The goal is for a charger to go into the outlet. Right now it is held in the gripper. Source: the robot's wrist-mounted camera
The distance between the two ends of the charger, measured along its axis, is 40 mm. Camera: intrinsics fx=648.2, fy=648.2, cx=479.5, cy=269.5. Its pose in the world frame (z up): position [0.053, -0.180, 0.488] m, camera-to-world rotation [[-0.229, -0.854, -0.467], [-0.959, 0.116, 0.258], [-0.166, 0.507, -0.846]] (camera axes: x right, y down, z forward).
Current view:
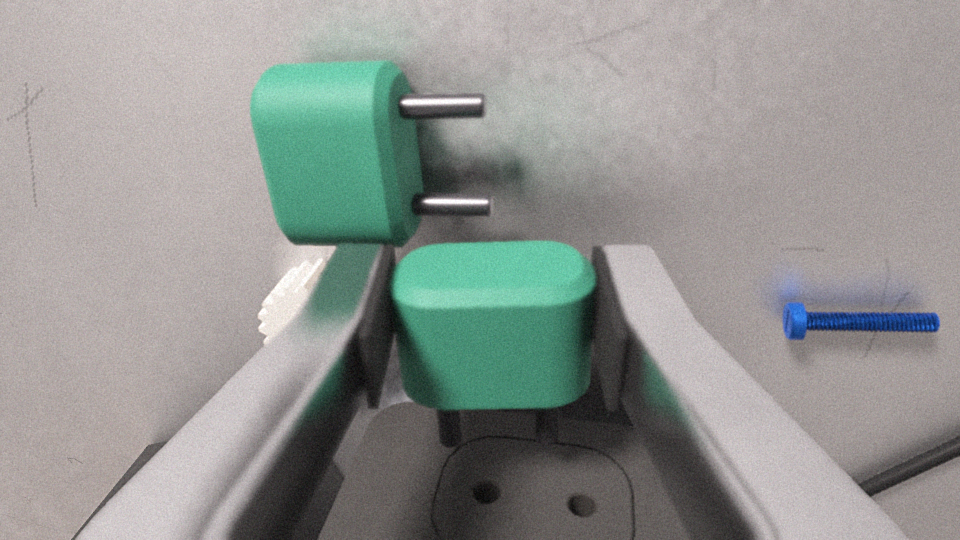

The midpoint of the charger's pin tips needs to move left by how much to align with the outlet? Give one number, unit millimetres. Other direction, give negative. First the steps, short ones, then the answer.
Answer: Tip at (498, 440), outlet at (533, 498)
Gap along the axis ≈ 9.8 mm
Pushed straight in, it lands at (498, 474)
Its miss has a component of 36.3 px left
Scale that way ≈ 4.97 px/mm
Offset = 36.3 / 4.97 = 7.3 mm
So: -7.3
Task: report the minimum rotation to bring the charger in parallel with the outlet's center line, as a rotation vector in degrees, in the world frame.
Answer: [0, 0, -2]
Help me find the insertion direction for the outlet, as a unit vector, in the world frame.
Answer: [-0.97, 0.23, 0.00]
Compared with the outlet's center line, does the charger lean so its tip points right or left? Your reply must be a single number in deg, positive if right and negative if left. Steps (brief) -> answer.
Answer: Tip at (498, 440)
30 mm back along its center line: (493, 315)
If it were straight, that would be at (500, 315)
The difference has a component of 6.9 px left
At about 5.74 px/mm, that's 6.9 / 5.74 = 1.2 mm
Its back end leans asin(1.2 / 30) = 2° that way, so its tip points right
So: 2
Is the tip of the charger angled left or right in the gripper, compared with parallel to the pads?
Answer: Right
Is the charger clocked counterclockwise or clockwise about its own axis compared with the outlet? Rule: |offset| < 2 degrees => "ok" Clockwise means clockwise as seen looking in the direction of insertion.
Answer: Counterclockwise
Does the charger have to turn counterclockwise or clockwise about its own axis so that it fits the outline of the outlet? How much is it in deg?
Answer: Clockwise, 8 degrees
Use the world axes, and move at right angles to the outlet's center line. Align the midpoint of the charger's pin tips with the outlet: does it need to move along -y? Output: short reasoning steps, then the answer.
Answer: Move right ≈ 7.3 mm, along [-0.23, -0.97, -0.09]
Move farther from the camera ≈ -5.4 mm, along [0.02, 0.09, -1.00]
y: 7.3 × -0.97 + -5.4 × 0.09 = -7.6 mm
So: Yes
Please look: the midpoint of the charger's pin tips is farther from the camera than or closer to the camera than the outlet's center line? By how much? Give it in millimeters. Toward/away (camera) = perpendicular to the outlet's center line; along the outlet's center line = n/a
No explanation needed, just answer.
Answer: Farther, 5.4 mm
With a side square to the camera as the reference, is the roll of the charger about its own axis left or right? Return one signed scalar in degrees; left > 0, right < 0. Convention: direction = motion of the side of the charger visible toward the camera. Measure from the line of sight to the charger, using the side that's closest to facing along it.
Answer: 2
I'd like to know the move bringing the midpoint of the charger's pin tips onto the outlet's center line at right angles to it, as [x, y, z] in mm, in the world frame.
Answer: [-1.8, -7.6, 4.6]
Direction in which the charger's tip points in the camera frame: [0.05, 0.86, 0.51]
